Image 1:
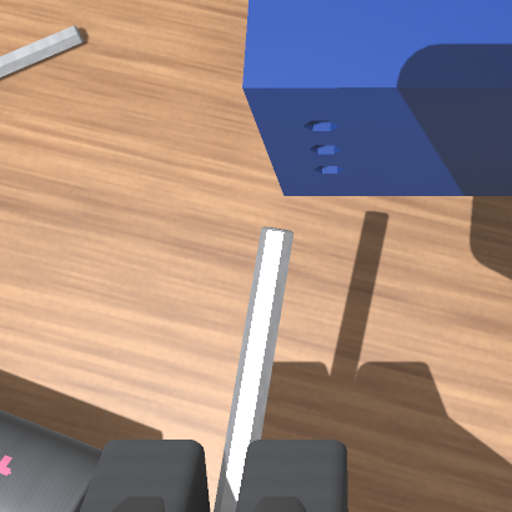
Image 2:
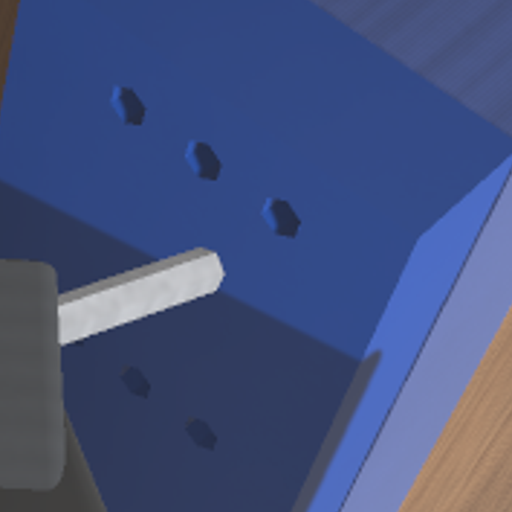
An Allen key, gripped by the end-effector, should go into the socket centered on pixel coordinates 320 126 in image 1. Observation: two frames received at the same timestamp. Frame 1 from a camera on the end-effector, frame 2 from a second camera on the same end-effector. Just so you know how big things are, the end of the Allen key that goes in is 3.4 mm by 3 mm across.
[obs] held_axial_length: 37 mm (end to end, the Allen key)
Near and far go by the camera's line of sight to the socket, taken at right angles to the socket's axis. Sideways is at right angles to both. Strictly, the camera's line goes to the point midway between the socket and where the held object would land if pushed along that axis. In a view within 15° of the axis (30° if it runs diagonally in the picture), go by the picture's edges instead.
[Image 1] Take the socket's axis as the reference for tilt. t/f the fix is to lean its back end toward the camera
true

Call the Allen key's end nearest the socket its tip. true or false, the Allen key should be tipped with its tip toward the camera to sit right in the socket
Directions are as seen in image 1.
false

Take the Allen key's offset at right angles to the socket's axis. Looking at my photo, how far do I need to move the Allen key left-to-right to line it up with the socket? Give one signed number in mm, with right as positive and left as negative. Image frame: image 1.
+4.1 mm

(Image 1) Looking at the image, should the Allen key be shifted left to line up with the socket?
No

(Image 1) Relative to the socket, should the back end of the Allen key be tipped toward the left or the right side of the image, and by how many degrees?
Toward the right side, 7.0 degrees
